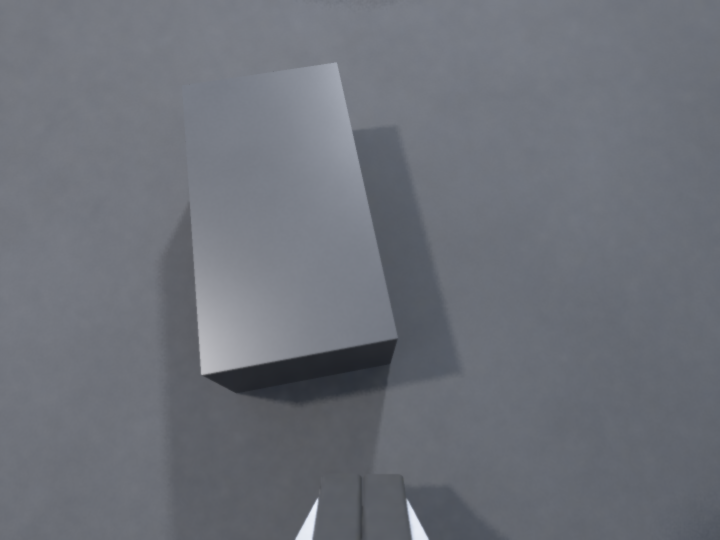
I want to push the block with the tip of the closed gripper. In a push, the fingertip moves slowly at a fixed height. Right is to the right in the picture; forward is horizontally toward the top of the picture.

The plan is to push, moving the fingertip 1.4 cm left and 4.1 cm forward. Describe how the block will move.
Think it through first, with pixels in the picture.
The push goes from (362, 490) to (312, 326).
In the picture, it goes mostly up.
The center of mass is at (287, 225). Projected to the push's height, it's at (284, 218).
The push's line passes through the center of mass.
Pushing up, through the center of mass, slides it with almost no turn.
Answer: It slides along with almost no turn.

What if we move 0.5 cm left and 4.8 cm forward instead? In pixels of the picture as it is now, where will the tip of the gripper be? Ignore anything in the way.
(345, 300)
